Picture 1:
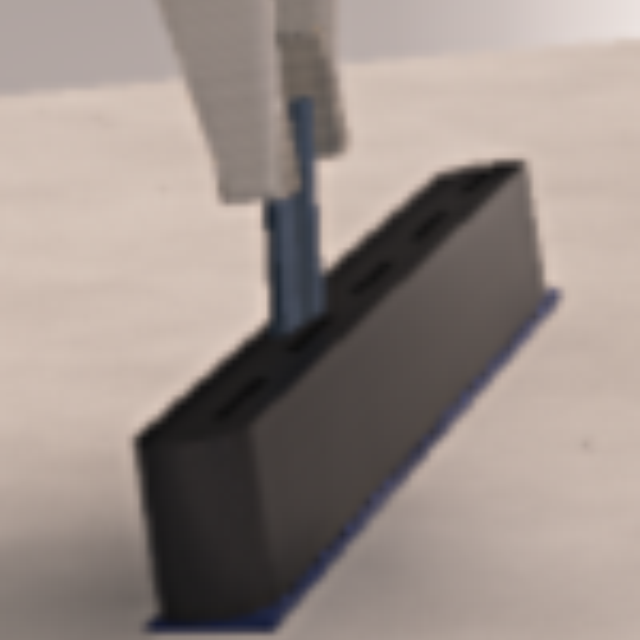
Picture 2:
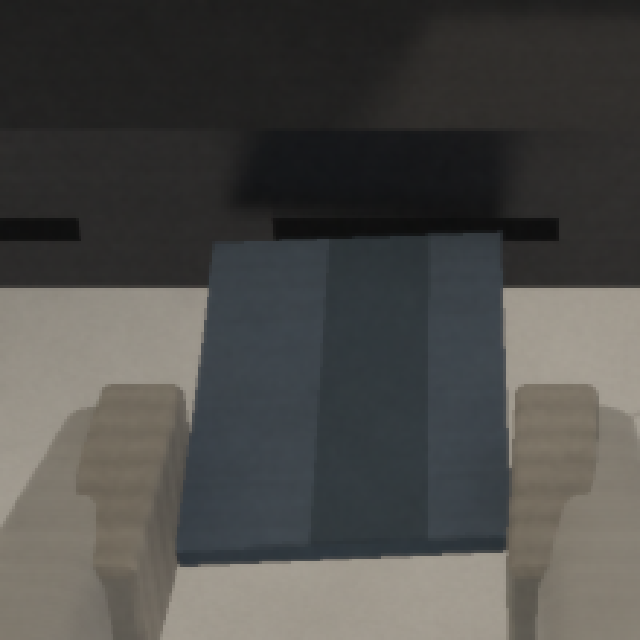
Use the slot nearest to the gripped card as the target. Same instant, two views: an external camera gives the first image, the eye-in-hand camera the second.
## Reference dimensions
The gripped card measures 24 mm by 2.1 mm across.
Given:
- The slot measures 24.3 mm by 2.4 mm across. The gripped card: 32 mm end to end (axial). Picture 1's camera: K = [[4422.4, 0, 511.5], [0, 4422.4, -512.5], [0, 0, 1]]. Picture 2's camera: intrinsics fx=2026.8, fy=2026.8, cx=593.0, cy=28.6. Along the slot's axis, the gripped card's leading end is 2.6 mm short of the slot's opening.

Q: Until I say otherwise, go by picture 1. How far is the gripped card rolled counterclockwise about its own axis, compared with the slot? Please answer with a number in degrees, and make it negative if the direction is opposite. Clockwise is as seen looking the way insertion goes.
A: 0
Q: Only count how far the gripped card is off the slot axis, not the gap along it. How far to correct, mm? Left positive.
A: -1.6 mm
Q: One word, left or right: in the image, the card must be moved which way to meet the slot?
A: right
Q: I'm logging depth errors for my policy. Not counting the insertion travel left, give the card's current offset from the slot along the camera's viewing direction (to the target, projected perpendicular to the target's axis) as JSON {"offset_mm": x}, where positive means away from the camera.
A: {"offset_mm": -4.3}
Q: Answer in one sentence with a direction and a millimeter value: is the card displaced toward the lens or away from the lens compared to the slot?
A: It is displaced 4.3 mm toward the lens.
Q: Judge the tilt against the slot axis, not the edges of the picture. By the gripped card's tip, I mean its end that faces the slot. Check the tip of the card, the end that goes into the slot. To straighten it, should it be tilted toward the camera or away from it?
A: Away from it
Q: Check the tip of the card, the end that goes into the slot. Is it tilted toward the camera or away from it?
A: Toward the camera
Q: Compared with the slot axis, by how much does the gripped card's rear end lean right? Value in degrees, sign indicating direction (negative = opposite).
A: 5
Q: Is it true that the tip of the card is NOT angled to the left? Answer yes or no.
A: no
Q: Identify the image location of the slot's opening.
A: (310, 334)
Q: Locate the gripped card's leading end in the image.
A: (298, 323)
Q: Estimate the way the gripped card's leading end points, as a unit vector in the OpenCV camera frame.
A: [0.06, 1.00, -0.04]
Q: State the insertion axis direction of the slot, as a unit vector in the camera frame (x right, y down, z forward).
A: [0.15, 0.99, 0.00]
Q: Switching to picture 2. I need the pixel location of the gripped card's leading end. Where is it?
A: (359, 245)
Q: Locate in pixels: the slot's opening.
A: (415, 229)
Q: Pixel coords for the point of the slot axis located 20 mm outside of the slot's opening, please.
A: (396, 391)
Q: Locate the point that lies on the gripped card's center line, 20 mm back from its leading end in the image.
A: (351, 425)
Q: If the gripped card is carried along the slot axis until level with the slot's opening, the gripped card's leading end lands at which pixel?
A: (362, 226)
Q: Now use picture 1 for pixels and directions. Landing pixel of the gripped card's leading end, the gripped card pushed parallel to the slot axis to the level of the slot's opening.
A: (300, 341)
